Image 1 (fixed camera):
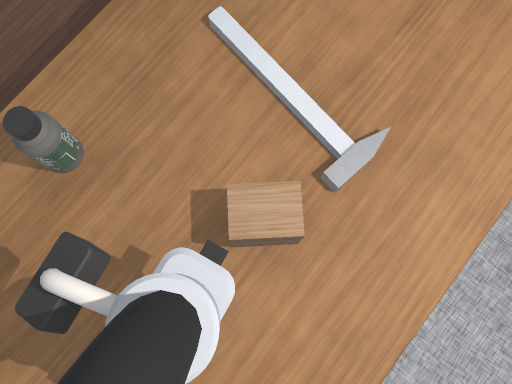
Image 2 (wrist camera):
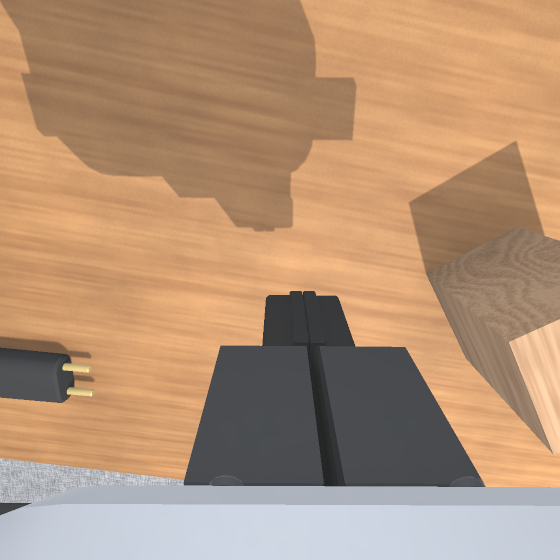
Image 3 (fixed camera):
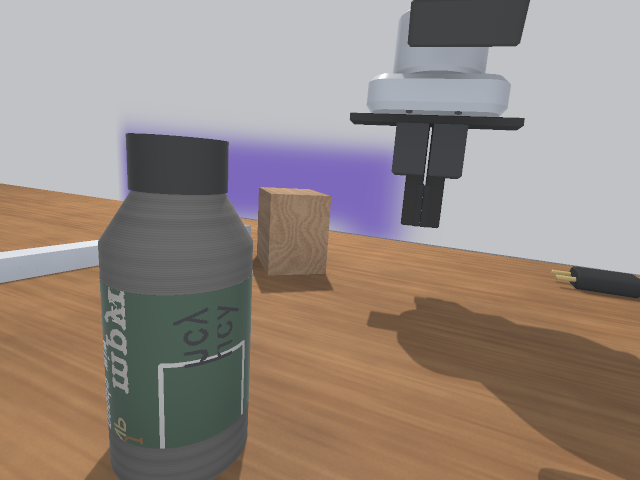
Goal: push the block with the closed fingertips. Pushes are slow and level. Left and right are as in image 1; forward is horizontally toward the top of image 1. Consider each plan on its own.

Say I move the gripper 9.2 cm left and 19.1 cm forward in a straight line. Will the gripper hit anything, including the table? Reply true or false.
false

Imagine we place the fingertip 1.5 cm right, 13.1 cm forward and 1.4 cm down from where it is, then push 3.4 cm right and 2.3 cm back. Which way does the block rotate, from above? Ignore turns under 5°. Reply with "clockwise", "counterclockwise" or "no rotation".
no rotation

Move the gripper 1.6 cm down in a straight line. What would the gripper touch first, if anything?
Nothing

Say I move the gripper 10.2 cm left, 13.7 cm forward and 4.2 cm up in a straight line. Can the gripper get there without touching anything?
Yes.
